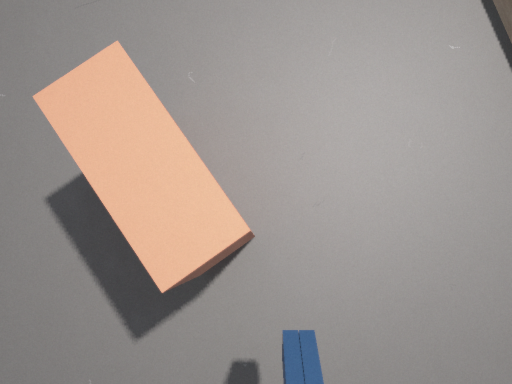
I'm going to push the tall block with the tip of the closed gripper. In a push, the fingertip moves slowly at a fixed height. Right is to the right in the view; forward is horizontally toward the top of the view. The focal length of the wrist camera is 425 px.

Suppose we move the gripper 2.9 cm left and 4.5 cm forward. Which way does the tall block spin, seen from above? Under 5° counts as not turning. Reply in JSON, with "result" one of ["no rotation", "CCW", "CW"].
{"result": "CCW"}

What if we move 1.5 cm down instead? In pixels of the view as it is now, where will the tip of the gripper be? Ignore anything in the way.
[294, 332]

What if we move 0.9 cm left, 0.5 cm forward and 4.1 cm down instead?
[265, 305]
